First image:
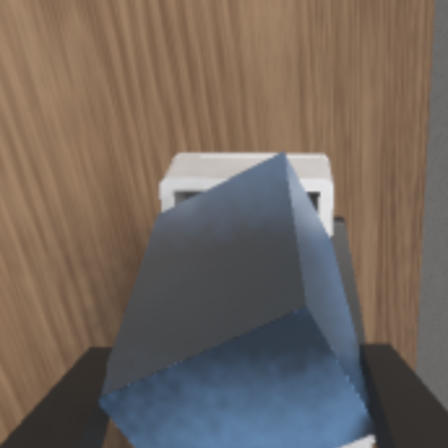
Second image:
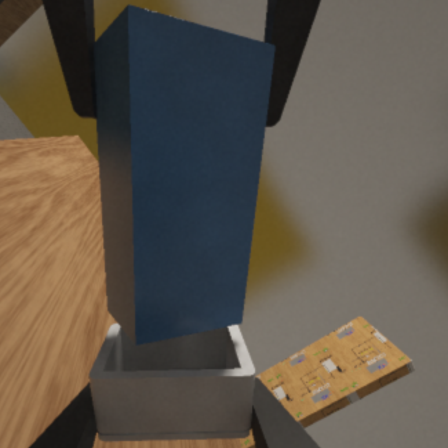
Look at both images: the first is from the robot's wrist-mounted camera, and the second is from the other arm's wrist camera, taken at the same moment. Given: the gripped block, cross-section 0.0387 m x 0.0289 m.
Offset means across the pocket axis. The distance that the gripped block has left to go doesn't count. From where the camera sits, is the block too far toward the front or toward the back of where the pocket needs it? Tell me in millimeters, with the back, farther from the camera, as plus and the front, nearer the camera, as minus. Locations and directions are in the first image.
-8 mm
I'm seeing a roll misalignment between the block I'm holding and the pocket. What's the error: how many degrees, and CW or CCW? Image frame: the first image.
27° CCW
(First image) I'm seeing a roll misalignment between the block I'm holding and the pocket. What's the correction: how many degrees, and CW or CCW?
27° CW
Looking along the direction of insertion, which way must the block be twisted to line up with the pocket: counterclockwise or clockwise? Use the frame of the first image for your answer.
clockwise
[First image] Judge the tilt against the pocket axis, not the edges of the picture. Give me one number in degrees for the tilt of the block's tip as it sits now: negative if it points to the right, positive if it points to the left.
+3°
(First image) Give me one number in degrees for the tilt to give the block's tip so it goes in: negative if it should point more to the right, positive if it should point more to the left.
-3°
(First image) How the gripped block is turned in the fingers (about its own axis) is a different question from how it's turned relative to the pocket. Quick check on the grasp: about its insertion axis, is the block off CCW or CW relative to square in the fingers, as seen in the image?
CCW
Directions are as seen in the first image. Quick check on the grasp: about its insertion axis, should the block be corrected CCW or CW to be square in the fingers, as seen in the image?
CW
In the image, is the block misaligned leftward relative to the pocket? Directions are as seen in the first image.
Yes
